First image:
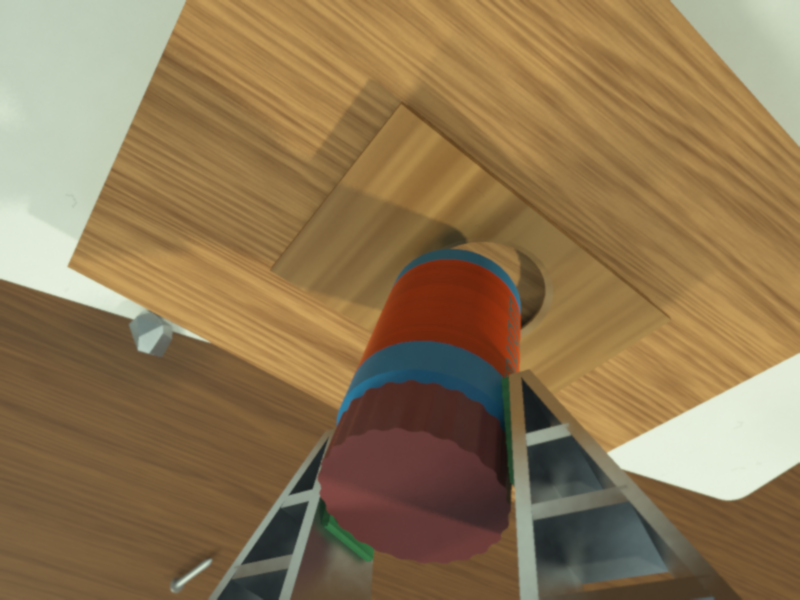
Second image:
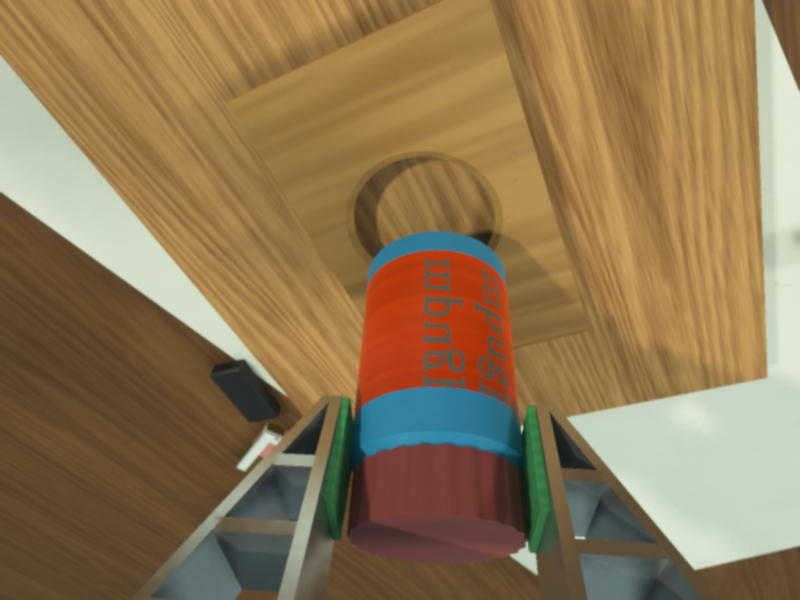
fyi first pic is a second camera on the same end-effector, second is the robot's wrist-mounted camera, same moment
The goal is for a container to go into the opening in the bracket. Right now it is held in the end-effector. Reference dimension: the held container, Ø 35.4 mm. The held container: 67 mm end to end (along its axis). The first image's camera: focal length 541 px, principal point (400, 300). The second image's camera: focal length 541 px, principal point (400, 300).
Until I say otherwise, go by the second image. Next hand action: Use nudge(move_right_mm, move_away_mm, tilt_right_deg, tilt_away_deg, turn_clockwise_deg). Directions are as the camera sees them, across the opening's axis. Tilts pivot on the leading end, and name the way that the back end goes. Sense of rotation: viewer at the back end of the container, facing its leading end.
nudge(-4.1, -8.7, -2, -11, 0)
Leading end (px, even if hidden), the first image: (455, 304)
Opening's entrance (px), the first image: (479, 297)
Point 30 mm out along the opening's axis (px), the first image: (484, 373)
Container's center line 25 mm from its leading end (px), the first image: (443, 357)
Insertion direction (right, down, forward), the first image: [0.08, -0.64, 0.76]
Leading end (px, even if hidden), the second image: (436, 274)
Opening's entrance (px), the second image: (423, 224)
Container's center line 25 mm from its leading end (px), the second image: (436, 354)
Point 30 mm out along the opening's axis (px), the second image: (417, 295)
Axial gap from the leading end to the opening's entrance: 10.3 mm
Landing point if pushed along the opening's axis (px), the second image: (436, 252)
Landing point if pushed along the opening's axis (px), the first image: (455, 281)
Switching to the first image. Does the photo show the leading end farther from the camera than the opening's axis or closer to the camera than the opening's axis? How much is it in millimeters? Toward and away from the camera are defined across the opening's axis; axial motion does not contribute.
6.5 mm closer
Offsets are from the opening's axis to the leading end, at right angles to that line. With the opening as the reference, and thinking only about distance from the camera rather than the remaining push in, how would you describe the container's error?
Closer to the camera than the target
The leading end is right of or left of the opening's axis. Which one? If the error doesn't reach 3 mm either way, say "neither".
Left
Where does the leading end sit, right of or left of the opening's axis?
Left
